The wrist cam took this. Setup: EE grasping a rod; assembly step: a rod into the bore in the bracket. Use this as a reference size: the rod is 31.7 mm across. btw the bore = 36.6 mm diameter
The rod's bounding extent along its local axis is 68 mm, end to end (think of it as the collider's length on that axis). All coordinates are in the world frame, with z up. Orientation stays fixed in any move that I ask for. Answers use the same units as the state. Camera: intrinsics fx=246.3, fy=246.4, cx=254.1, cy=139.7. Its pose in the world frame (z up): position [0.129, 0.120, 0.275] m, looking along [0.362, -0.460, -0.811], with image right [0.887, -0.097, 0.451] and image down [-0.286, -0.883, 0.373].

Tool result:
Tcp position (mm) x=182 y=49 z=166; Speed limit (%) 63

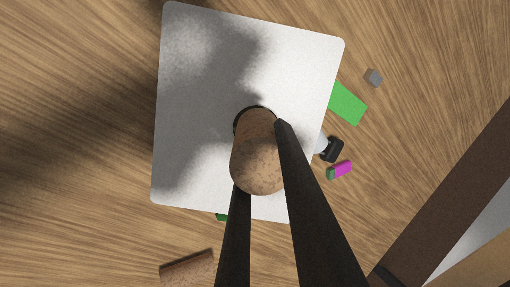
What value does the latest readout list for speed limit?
63%

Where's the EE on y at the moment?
49 mm
